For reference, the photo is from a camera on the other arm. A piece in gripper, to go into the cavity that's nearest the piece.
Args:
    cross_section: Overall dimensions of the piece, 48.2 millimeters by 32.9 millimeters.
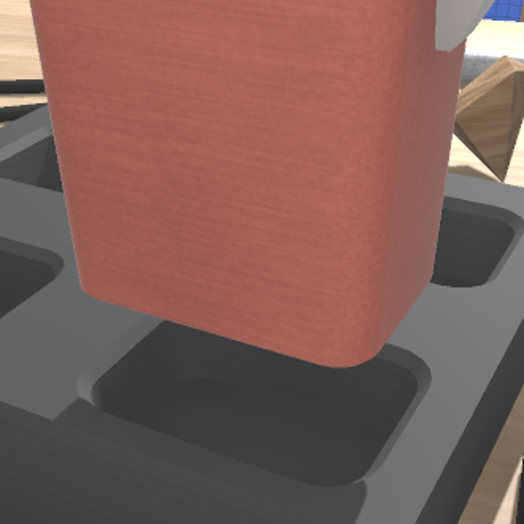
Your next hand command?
It's lined up and straight, so guide it straight in.

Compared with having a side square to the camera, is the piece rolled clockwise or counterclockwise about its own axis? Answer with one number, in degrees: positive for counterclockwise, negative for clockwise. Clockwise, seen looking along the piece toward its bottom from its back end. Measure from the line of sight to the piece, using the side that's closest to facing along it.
-28.4

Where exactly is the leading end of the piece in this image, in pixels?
(256, 280)

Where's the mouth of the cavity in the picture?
(255, 377)

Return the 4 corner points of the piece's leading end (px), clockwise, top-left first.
(72, 292), (181, 209), (435, 269), (357, 376)

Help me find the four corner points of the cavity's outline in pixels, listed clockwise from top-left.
(71, 391), (182, 293), (431, 362), (351, 489)

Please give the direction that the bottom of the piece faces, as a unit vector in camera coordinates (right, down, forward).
[0.01, 0.74, 0.67]

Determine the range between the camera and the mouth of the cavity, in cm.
13.9 cm

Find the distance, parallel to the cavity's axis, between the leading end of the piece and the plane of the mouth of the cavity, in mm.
18.6 mm

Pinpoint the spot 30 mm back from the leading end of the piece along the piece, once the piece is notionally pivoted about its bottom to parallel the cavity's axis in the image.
(254, 75)

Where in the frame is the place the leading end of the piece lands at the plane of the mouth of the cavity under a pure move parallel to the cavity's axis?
(257, 378)

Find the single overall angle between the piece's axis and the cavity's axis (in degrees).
0.1 deg
